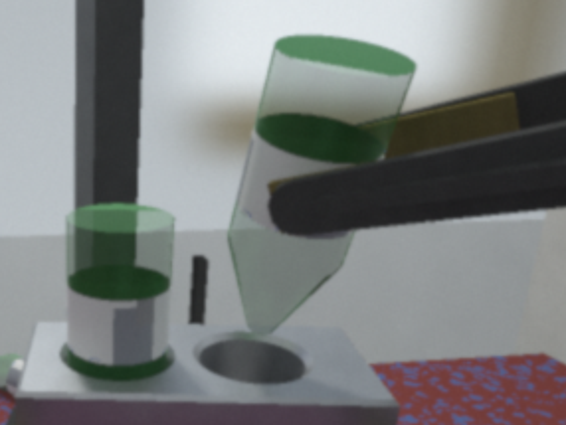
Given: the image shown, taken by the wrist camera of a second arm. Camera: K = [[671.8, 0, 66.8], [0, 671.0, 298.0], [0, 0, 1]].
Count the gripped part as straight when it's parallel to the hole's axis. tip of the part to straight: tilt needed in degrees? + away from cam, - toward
-12°
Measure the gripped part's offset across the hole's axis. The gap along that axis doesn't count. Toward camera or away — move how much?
3 mm away from the camera.
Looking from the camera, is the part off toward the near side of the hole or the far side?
Near side
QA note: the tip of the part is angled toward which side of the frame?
Left
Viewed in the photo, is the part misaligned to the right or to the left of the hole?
Right
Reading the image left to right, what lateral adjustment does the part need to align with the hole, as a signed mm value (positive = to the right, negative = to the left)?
-1 mm
